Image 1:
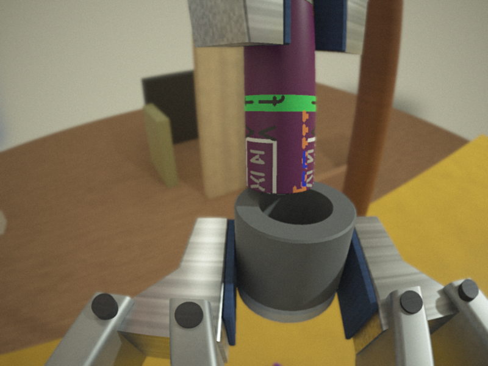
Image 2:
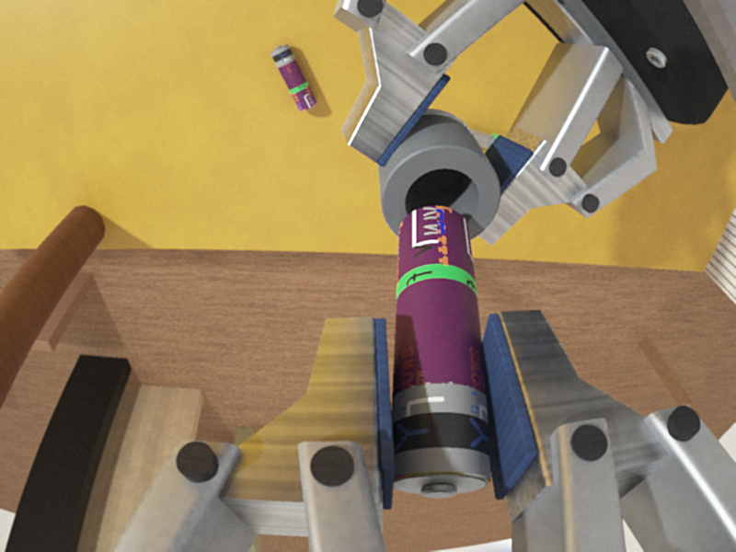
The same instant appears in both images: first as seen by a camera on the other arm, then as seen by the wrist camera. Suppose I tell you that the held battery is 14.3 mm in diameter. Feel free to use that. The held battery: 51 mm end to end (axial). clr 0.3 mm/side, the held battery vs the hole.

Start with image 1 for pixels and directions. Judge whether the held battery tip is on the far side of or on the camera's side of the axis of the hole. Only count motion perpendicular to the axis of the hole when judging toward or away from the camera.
far side
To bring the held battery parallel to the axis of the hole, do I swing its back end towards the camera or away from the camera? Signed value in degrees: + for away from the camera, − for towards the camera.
-9.7
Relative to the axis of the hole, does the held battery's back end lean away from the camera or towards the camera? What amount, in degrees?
away, 9.7 deg
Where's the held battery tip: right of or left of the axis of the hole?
left
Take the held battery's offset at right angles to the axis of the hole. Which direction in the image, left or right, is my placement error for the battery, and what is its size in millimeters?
Left, 3.6 mm
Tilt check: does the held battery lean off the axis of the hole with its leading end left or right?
right
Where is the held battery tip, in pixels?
[279, 184]
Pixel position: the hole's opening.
[296, 203]
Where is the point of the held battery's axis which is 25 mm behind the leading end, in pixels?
[279, 64]
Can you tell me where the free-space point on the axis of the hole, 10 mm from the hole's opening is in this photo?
[300, 155]
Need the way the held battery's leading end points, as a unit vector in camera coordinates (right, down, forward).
[0.02, 0.96, 0.29]
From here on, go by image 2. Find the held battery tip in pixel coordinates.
[434, 231]
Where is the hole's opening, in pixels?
[442, 202]
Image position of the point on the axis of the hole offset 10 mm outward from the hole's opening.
[451, 230]
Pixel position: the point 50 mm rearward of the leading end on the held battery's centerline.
[438, 486]
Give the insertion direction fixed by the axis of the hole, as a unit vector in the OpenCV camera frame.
[-0.03, -0.67, 0.74]
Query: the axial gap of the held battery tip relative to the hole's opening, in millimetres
1.3 mm
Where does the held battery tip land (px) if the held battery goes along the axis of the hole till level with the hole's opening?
[433, 227]
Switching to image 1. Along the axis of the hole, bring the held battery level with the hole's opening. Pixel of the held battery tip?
[279, 189]
